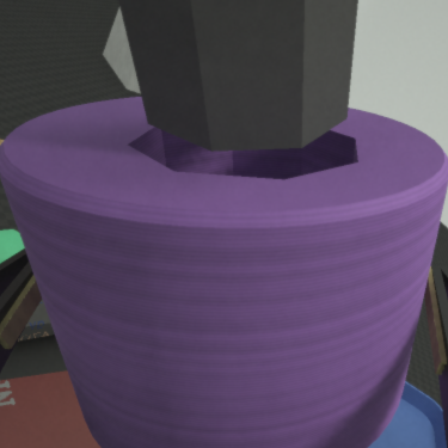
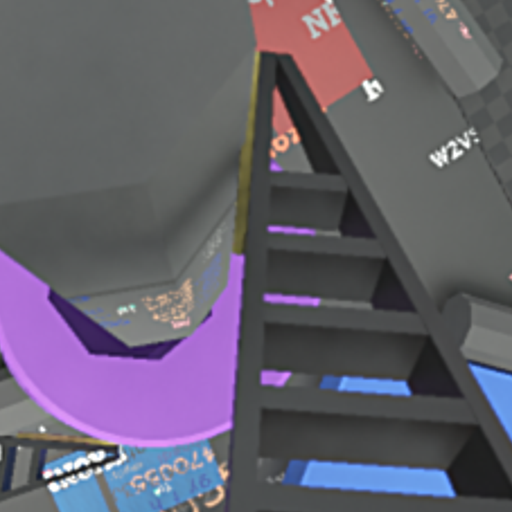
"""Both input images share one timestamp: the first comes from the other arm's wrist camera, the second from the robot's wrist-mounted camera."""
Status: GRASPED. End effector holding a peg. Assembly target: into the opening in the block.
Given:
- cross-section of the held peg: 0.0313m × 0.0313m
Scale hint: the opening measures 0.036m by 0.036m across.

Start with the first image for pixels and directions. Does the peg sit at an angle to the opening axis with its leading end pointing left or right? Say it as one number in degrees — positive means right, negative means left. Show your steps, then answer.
Leading end at (248, 103)
10 mm back along its center line: (244, 38)
If it were straight, that would be at (246, 36)
The difference has a component of 2.3 px left
At about 6.6 px/mm, that's 2.3 / 6.6 = 0.3 mm
Its back end leans asin(0.3 / 10) = 2° that way, so its leading end points right
Final answer: 2

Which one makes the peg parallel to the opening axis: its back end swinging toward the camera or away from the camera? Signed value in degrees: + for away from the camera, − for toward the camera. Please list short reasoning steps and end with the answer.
If it were straight, the peg would be seen about 79° from end-on
It's seen about 67° from end-on
Its back end leans 79 - 67 = 12° toward the camera, so its leading end points away from the camera
Final answer: 12

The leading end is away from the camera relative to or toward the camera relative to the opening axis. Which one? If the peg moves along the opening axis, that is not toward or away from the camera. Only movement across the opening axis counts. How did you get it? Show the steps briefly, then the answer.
Leading end at (248, 103), opening at (251, 141)
Gap along the axis ≈ 5.5 mm
Pushed straight in, it lands at (249, 136)
Its miss has a component of 4.2 px away from the camera
Scale that way ≈ 1.53 px/mm
Offset = 4.2 / 1.53 = 2.7 mm
Final answer: Away

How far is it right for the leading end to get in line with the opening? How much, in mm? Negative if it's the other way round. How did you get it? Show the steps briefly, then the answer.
Leading end at (248, 103), opening at (251, 141)
Gap along the axis ≈ 5.5 mm
Pushed straight in, it lands at (249, 136)
Its miss has a component of 2.0 px left
Scale that way ≈ 5.87 px/mm
Offset = 2.0 / 5.87 = 0.3 mm
Final answer: 0.3

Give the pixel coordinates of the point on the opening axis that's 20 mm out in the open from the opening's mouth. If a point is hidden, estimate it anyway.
(247, 2)

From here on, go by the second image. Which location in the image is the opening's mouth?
(135, 273)

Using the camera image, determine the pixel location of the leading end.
(151, 267)

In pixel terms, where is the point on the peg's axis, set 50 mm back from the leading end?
(130, 218)

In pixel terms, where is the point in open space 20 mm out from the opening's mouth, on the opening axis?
(149, 260)

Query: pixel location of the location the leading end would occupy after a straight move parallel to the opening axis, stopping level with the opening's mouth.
(148, 270)
